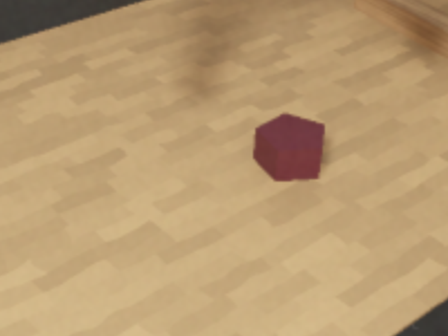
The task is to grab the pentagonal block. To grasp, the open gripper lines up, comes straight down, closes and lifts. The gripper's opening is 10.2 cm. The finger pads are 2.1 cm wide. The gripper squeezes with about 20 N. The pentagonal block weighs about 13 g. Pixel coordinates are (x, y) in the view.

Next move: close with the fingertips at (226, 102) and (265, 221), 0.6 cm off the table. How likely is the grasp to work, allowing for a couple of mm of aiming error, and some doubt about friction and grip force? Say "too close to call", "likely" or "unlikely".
unlikely
